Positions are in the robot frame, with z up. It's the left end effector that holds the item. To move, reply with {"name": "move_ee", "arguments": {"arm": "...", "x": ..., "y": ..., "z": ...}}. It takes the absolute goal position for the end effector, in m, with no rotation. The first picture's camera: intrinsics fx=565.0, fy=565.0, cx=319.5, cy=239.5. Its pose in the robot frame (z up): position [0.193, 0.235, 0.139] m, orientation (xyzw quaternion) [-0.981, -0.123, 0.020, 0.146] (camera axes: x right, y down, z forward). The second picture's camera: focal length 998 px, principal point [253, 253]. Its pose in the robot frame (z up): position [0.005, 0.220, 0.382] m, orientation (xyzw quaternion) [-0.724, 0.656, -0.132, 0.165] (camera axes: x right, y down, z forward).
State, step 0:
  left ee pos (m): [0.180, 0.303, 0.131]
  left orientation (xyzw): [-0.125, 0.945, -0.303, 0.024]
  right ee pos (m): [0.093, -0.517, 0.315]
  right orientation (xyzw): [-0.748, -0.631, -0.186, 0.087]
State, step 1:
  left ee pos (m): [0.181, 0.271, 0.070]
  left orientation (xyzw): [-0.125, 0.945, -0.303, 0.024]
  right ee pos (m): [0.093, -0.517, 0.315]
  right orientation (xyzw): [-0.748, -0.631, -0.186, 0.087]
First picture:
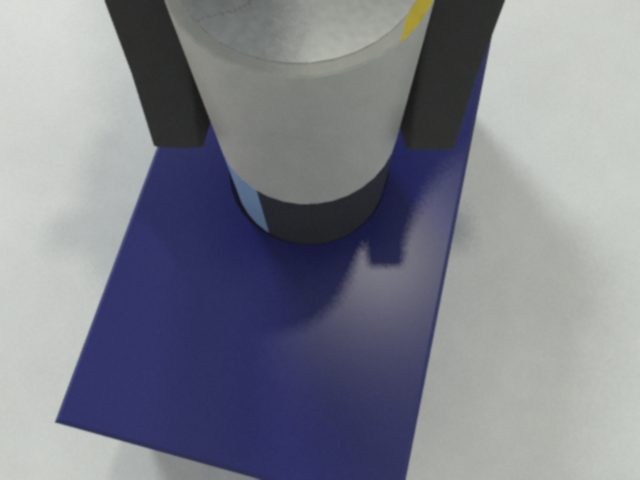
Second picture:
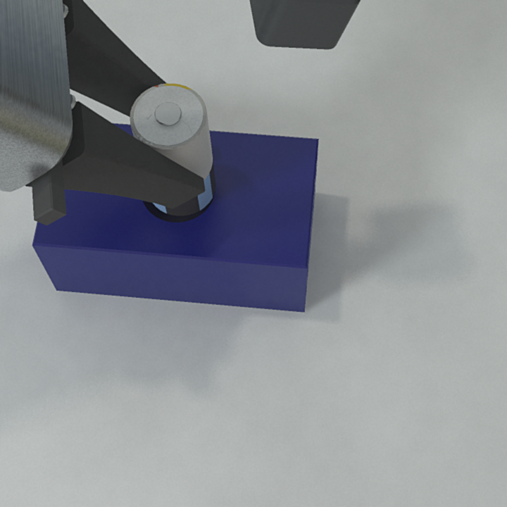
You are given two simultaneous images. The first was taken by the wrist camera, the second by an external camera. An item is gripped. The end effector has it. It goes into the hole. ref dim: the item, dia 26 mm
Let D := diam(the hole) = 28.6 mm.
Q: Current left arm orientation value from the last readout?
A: [-0.125, 0.945, -0.303, 0.024]
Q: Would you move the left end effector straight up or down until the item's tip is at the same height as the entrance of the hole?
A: {"name": "move_ee", "arguments": {"arm": "left", "x": 0.181, "y": 0.271, "z": 0.068}}
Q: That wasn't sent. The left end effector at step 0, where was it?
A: [0.180, 0.303, 0.131]
